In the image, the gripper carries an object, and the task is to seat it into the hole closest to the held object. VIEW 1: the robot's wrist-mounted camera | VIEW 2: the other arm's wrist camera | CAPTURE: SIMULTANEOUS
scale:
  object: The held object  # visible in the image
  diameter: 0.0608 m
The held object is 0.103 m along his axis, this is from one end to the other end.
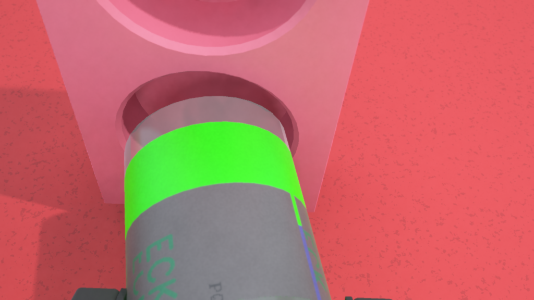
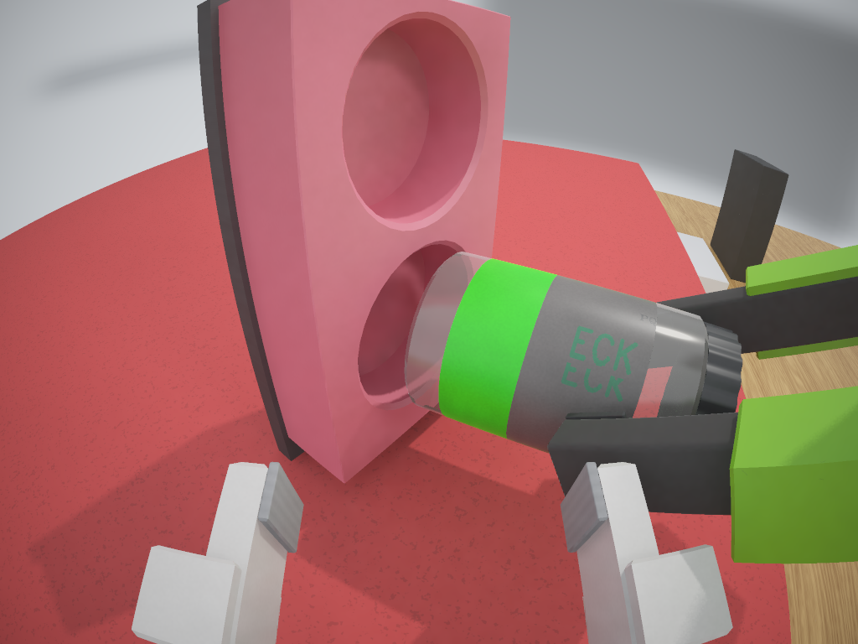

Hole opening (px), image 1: (208,139)
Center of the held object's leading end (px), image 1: (207,149)
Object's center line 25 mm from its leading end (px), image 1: (215,204)
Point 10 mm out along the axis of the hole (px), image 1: (205,158)
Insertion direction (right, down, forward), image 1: [0.01, -0.78, 0.63]
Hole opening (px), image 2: (423,329)
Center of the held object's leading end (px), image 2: (441,328)
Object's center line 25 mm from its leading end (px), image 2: (503,347)
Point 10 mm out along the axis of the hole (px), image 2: (444,338)
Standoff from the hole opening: 8.3 mm
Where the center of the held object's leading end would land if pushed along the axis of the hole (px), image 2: (424,320)
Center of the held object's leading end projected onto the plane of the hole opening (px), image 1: (208,133)
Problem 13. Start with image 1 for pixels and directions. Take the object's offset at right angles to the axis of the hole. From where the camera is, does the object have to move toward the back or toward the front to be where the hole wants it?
back
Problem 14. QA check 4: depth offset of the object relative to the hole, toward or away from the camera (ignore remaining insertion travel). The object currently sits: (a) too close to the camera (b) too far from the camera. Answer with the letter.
a
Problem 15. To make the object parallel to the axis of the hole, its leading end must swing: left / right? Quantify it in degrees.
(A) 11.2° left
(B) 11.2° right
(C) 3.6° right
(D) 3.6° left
B
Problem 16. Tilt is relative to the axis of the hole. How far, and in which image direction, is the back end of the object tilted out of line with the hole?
11.2° to the right
